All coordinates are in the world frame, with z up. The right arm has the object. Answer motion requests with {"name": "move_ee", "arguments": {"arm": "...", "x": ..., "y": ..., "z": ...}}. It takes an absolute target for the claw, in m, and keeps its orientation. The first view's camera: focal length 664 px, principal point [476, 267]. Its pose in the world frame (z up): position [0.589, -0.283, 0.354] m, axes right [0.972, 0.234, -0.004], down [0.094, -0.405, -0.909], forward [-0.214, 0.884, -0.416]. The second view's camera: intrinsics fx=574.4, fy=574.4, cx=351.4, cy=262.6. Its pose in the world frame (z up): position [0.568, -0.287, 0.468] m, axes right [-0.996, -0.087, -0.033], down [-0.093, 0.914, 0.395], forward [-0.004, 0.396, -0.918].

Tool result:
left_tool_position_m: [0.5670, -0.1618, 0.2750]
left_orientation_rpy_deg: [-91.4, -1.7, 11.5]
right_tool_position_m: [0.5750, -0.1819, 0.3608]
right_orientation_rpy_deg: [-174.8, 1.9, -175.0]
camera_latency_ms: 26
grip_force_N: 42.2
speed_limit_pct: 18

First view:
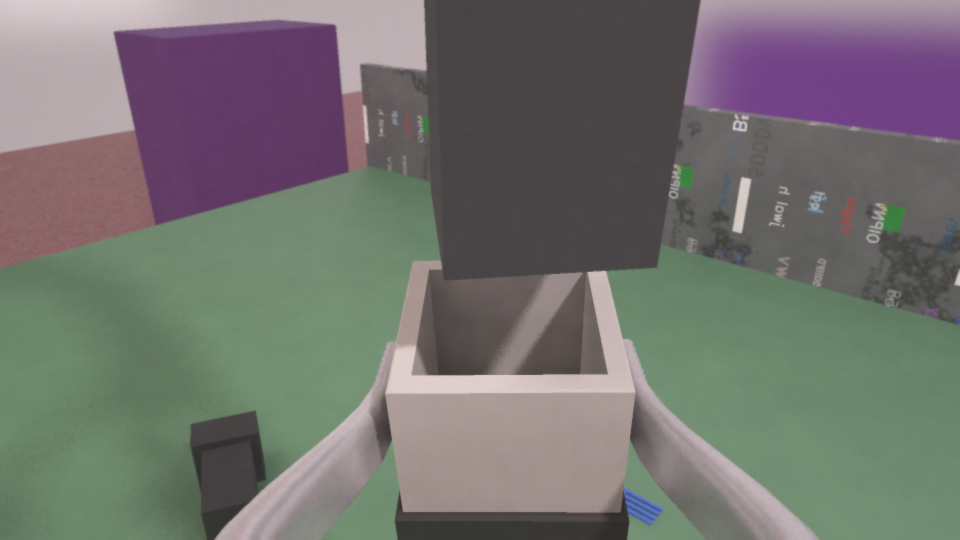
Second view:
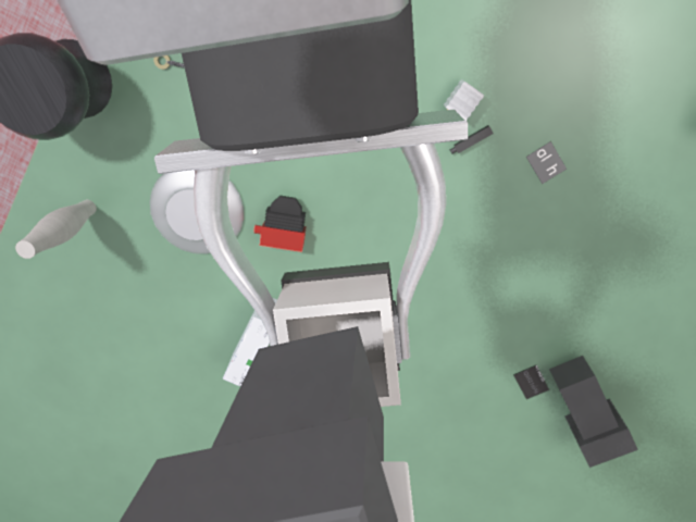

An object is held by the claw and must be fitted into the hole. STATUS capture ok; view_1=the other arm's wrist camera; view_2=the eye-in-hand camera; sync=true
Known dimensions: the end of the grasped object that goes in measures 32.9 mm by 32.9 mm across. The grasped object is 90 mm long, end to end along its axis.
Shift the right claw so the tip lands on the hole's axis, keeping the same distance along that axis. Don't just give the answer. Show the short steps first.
Now at [0.5750, -0.1819, 0.3608]
Move by [-0.0045, 0.0004, 0.0001]
x: 0.5750 - 0.0045 = 0.5705
y: -0.1819 + 0.0004 = -0.1815
z: 0.3608 + 0.0001 = 0.3609
=> {"name": "move_ee", "arguments": {"arm": "right", "x": 0.5705, "y": -0.1815, "z": 0.3609}}
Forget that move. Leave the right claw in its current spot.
{"name": "move_ee", "arguments": {"arm": "right", "x": 0.5750, "y": -0.1819, "z": 0.3608}}
